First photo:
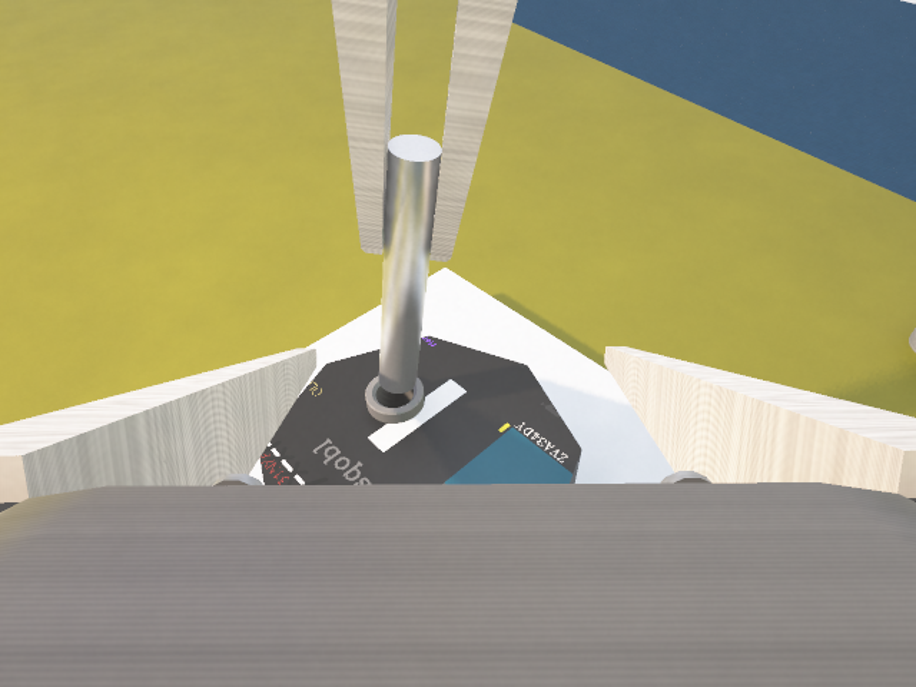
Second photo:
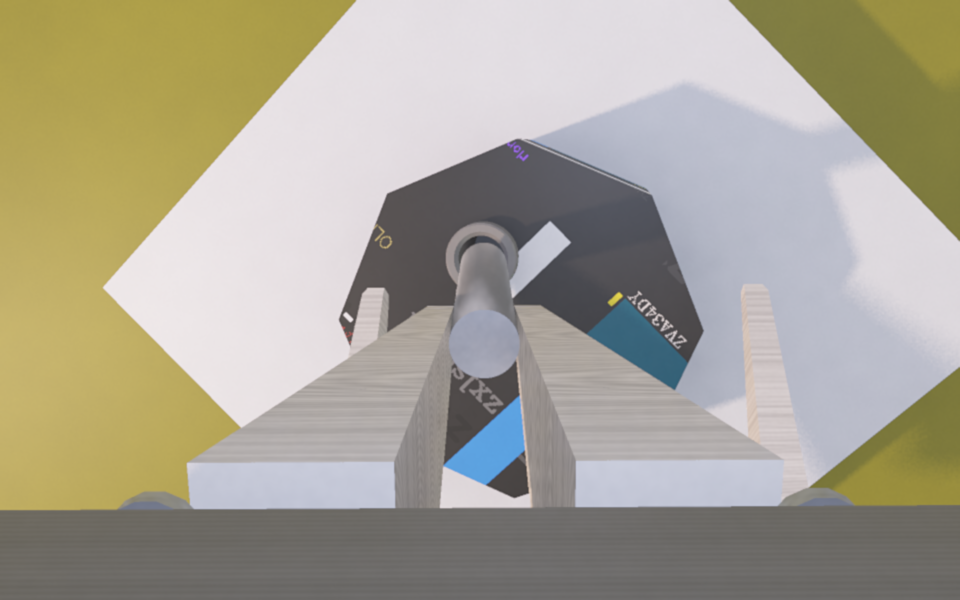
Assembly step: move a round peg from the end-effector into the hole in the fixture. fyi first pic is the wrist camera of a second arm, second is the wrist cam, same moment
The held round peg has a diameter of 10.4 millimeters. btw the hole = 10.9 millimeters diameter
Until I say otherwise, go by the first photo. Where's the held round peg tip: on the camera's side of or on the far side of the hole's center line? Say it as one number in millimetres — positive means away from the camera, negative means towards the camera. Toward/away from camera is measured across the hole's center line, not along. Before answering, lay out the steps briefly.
Tip at (397, 379), hole at (394, 391)
Gap along the axis ≈ 5.9 mm
Pushed straight in, it lands at (399, 393)
Its miss has a component of 2.6 px towards the camera
Scale that way ≈ 2.64 px/mm
Offset = 2.6 / 2.64 = 1.0 mm
Final answer: -1.0
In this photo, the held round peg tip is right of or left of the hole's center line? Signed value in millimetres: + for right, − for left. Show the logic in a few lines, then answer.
Tip at (397, 379), hole at (394, 391)
Gap along the axis ≈ 5.9 mm
Pushed straight in, it lands at (399, 393)
Its miss has a component of 4.8 px right
Scale that way ≈ 3.55 px/mm
Offset = 4.8 / 3.55 = 1.4 mm
Final answer: 1.4
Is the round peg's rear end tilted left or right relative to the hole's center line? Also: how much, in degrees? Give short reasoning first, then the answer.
Tip at (397, 379)
50 mm back along its center line: (408, 229)
If it were straight, that would be at (376, 223)
The difference has a component of 31.2 px right
At about 4.64 px/mm, that's 31.2 / 4.64 = 6.7 mm
Its rear end leans asin(6.7 / 50) = 8° that way, so its tip points left
Final answer: right, 8°
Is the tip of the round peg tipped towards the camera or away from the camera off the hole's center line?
away
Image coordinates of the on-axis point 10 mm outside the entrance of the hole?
(390, 366)
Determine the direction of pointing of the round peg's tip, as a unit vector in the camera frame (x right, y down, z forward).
[-0.12, 0.69, 0.72]
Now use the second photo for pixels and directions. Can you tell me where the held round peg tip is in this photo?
(483, 265)
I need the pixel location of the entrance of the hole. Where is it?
(480, 259)
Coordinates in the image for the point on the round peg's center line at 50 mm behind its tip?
(484, 315)
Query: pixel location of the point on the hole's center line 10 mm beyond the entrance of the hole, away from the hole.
(474, 264)
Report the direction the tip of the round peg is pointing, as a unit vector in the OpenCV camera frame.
[0.00, -0.21, 0.98]
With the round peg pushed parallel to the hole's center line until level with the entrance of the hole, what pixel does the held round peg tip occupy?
(487, 262)
